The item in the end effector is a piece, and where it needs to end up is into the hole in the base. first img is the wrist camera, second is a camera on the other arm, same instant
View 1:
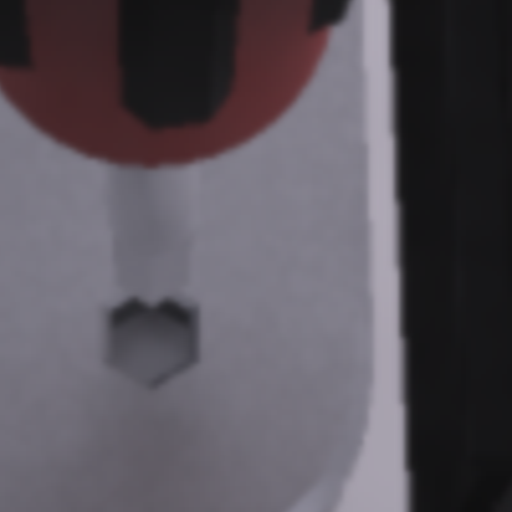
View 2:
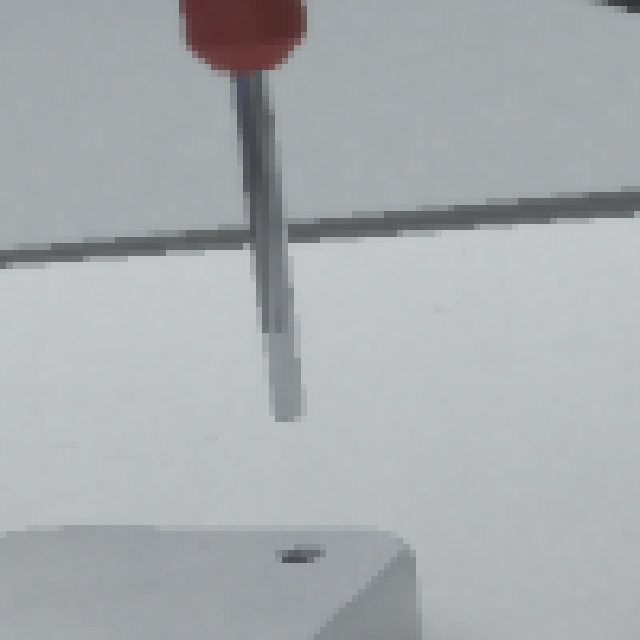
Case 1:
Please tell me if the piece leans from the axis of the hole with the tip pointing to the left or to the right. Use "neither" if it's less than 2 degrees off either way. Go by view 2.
neither
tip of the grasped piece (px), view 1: (152, 264)
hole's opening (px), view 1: (150, 332)
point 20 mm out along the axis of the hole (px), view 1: (148, 234)
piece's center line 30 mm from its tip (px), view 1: (151, 73)
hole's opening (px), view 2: (301, 555)
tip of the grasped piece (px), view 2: (288, 418)
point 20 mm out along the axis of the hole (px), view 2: (281, 377)
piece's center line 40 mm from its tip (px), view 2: (246, 43)
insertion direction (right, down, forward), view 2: [0.11, 0.94, 0.32]
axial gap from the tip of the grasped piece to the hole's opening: 15.4 mm
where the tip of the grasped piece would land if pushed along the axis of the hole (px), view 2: (304, 554)
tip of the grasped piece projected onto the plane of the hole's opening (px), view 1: (153, 337)
